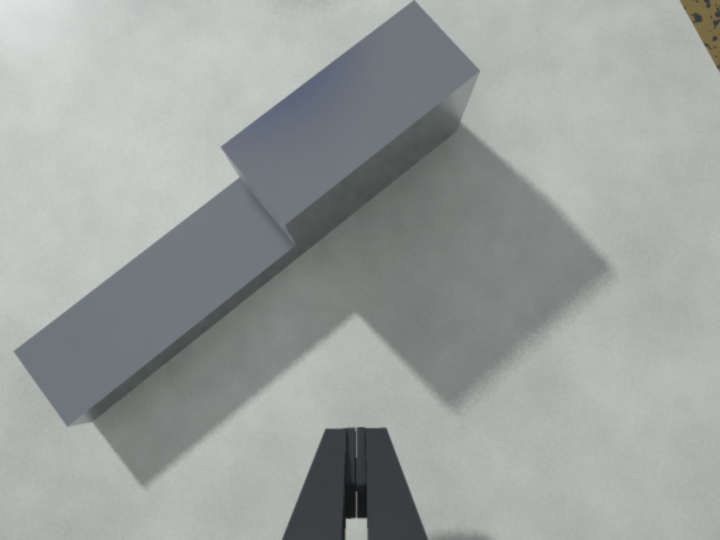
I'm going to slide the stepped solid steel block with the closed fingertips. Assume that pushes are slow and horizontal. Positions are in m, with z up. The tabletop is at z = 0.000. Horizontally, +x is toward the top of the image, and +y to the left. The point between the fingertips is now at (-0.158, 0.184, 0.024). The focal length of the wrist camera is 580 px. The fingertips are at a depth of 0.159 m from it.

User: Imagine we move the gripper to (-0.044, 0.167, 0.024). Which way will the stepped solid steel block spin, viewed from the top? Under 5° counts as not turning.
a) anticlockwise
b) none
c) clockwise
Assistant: a

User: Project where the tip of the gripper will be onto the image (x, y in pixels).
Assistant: (414, 61)

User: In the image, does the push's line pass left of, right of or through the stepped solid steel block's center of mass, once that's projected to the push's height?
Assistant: Right of it
